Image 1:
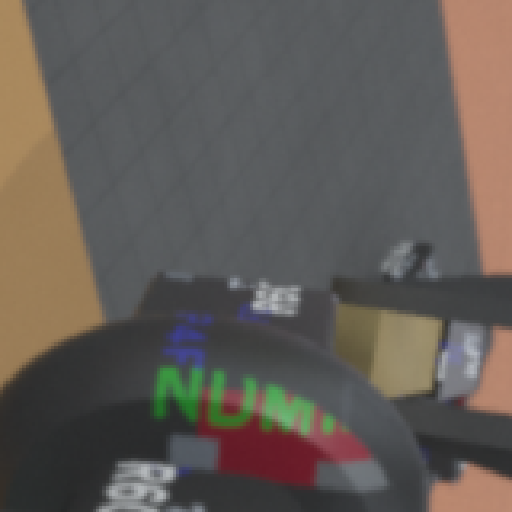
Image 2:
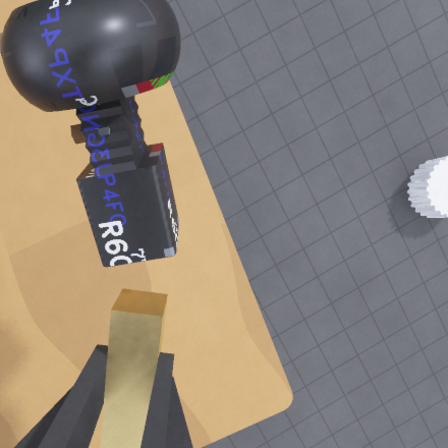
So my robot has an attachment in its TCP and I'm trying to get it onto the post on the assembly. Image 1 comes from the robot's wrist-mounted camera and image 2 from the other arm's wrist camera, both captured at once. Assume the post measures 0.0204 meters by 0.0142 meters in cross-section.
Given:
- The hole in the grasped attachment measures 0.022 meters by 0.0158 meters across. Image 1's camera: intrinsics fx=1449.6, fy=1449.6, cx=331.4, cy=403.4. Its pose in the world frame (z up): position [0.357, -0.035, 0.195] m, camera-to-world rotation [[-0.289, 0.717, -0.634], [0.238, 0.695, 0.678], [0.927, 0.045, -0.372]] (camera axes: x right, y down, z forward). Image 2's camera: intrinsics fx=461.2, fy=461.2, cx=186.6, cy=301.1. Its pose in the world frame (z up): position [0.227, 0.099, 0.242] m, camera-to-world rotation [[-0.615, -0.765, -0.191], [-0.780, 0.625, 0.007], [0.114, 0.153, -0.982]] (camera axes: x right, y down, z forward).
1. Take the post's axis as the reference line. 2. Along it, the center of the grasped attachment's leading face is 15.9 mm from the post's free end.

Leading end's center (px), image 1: (239, 349)
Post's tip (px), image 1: (310, 345)
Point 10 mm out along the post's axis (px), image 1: (296, 345)
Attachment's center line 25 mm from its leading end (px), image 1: (222, 411)
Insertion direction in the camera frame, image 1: [0.20, -0.03, 0.98]
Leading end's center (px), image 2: (143, 242)
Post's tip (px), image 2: (141, 301)
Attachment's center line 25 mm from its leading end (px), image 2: (122, 158)
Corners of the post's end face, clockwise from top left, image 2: (122, 288), (167, 294), (162, 316), (110, 309)
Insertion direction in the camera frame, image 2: [-0.12, 0.94, 0.31]
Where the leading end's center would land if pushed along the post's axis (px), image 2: (138, 293)
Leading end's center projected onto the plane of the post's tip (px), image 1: (266, 349)
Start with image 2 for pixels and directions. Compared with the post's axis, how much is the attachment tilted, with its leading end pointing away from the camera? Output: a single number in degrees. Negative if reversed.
11
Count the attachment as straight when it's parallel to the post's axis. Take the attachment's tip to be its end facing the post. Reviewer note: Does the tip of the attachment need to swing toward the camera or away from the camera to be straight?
The tip needs to swing 11° toward the camera.
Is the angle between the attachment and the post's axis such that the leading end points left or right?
Right
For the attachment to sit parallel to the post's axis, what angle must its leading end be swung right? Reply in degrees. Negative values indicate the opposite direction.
-18
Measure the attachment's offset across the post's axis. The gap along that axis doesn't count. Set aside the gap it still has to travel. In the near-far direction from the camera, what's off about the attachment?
It's too far from the camera.
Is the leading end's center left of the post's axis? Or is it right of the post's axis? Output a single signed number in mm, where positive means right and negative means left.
-1
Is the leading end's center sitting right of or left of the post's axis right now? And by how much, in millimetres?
1 mm left
